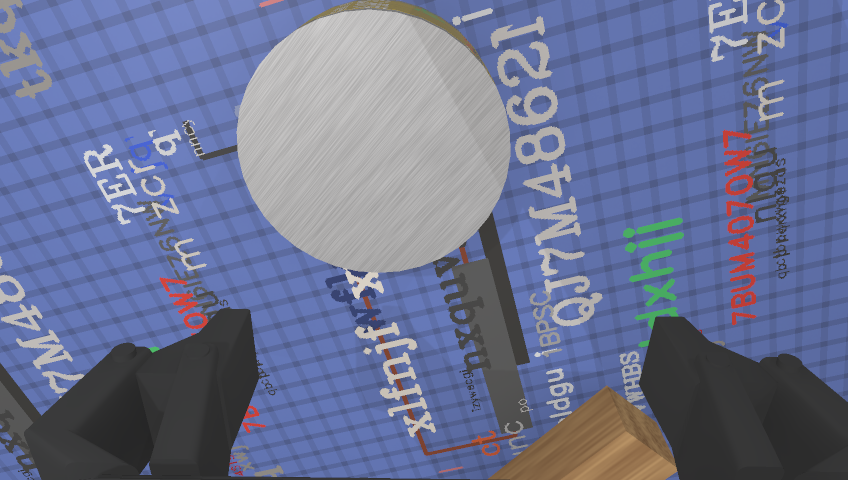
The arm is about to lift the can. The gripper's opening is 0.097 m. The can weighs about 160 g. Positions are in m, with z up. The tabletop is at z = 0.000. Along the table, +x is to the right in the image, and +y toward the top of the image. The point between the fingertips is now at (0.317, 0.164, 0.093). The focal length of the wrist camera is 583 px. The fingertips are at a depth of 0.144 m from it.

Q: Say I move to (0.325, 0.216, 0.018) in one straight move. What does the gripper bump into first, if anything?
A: The can

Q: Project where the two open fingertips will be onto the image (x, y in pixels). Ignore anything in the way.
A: (316, 68) and (618, 75)

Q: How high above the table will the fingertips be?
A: 0.018 m

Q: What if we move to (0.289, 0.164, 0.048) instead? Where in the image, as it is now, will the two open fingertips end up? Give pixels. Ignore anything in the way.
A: (199, 257) and (508, 263)

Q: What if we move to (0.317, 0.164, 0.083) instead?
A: (264, 321) and (633, 328)

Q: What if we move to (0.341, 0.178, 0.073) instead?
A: (358, 255) and (720, 262)

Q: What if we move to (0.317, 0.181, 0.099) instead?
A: (238, 301) and (668, 309)
